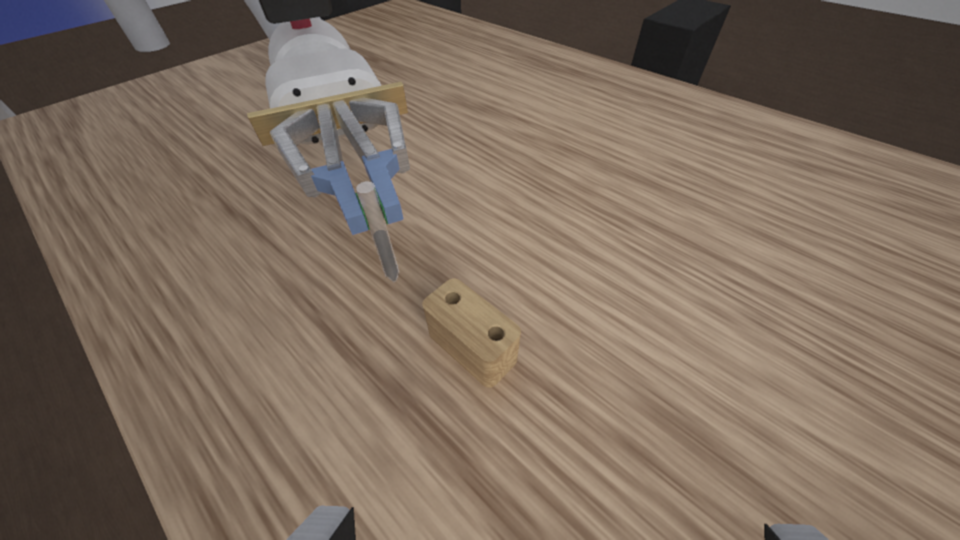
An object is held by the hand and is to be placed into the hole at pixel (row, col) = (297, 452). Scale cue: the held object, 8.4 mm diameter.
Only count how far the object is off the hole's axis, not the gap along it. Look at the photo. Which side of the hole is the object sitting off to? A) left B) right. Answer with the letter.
A

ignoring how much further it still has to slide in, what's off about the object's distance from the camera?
it's too far

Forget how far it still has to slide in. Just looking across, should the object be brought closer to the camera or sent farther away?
closer

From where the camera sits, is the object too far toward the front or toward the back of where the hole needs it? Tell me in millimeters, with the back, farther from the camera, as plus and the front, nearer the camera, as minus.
+19.8 mm
